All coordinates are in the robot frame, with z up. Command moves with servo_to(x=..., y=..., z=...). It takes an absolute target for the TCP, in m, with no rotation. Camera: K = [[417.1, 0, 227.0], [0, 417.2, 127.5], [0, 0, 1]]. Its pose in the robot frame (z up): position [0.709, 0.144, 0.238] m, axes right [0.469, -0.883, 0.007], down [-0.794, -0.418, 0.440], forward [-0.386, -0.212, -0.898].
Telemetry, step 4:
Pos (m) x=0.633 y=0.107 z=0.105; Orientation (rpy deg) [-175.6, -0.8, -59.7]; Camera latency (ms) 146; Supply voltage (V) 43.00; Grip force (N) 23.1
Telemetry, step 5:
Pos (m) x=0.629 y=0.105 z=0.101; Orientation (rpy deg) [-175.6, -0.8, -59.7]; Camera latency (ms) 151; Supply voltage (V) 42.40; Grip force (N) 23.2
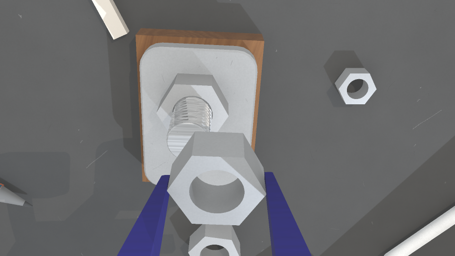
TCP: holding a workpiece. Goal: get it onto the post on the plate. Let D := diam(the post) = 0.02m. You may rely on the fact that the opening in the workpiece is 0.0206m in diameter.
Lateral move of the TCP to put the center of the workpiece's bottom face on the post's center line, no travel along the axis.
servo_to(x=0.623, y=0.117, z=0.101)
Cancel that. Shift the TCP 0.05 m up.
servo_to(x=0.629, y=0.105, z=0.151)
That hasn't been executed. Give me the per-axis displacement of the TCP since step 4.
x=-0.004 y=-0.002 z=-0.004
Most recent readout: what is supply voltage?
42.40 V
